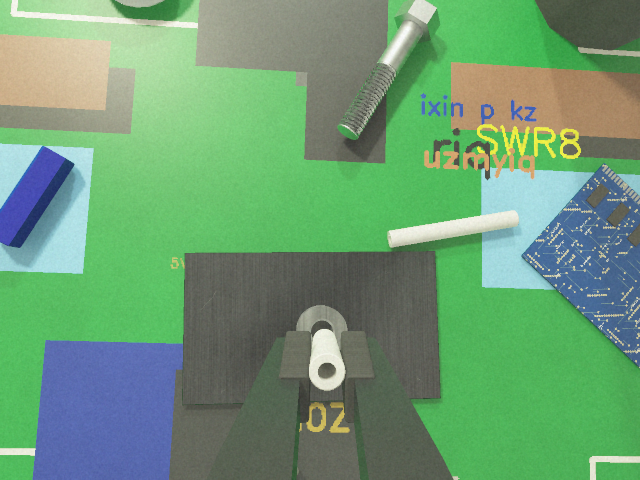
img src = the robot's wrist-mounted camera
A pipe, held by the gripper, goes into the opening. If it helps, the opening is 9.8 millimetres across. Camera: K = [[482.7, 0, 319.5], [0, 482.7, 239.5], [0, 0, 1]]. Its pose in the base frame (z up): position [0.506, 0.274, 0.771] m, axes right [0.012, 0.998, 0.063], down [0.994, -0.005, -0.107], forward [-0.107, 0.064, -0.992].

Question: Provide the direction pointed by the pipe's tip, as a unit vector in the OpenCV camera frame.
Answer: [0.00, 0.10, 1.00]

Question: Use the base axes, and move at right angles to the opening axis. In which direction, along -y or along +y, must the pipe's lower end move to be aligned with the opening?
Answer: +y

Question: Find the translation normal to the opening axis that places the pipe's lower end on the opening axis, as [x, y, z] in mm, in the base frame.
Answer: [0.5, 2.1, 0.0]

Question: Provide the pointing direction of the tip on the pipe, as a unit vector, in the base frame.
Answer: [-0.01, 0.06, -1.00]

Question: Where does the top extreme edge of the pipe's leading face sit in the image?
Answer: [324, 328]

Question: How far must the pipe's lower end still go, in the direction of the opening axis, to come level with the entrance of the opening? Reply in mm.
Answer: Hard to tell from nearly end-on: probably 25 to 48 mm. A side view would help.

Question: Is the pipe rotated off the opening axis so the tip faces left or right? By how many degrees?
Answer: right, 4°

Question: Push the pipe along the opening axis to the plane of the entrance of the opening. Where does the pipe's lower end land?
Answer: [317, 330]

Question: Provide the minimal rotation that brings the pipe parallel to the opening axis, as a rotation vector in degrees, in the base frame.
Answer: [-4, -1, 0]

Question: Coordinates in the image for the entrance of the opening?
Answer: [322, 331]

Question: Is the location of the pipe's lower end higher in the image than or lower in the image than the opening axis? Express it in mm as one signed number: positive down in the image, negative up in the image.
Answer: 0

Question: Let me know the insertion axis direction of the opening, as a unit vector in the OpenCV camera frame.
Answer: [-0.06, 0.11, 0.99]

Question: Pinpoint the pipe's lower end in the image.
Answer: [324, 340]

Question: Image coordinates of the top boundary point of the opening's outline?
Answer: [322, 320]

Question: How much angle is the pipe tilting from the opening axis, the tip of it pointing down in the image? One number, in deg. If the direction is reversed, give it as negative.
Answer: -1
